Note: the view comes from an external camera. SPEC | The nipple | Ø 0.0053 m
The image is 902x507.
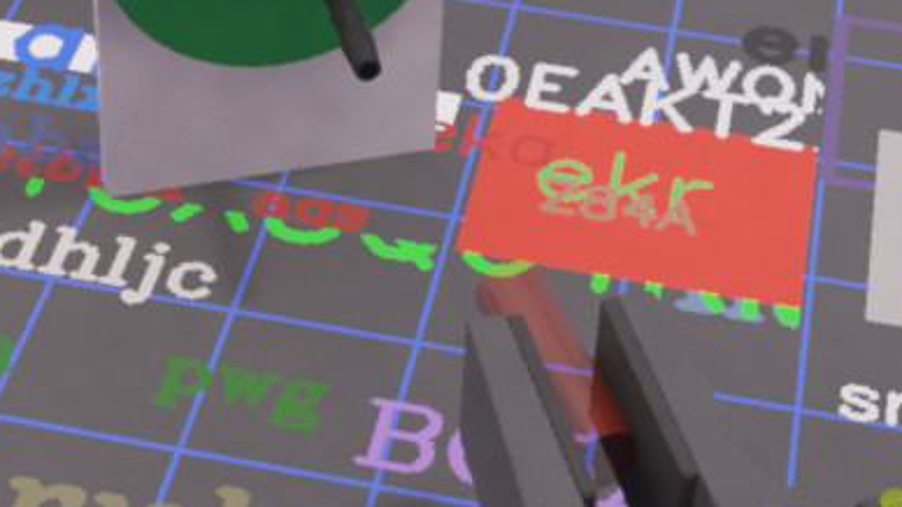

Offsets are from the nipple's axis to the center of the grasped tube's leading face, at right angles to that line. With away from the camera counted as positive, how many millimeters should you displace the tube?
-8.8 mm
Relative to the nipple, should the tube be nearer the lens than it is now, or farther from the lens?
Nearer
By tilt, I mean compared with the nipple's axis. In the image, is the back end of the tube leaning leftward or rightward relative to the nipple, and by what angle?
Rightward, 5°
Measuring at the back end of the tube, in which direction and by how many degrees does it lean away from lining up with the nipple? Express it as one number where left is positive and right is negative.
-5°
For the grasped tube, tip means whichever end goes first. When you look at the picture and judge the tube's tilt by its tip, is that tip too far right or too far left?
The tip is too far left.
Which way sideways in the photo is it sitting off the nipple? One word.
right
